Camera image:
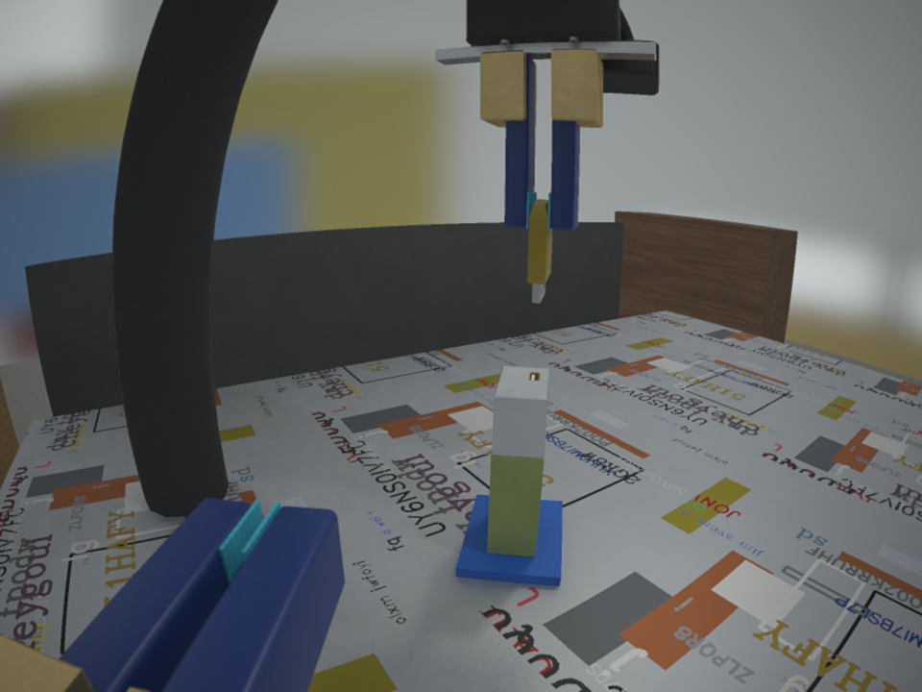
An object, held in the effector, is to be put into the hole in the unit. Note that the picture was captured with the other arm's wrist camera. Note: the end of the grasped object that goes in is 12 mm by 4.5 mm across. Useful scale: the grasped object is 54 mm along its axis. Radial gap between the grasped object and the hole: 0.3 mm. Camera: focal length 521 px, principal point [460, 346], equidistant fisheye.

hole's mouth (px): [534, 376]
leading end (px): [538, 298]
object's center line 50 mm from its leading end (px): [541, 209]
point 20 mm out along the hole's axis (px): [536, 342]
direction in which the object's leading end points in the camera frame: [0.04, 0.84, 0.54]
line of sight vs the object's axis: 63°
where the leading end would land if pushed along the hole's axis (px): [534, 376]
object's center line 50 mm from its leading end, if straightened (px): [541, 204]
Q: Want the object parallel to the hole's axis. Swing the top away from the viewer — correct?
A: yes
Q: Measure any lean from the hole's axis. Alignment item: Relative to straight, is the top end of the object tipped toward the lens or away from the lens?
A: The top end is tipped 16° toward the lens.
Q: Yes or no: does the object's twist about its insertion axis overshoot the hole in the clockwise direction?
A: Yes
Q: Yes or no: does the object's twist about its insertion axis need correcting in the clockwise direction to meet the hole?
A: No
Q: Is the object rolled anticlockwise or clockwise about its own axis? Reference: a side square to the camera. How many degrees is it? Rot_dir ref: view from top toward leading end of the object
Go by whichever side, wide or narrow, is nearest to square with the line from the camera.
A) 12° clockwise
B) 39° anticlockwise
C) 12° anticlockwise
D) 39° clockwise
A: A
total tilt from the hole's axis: 16°
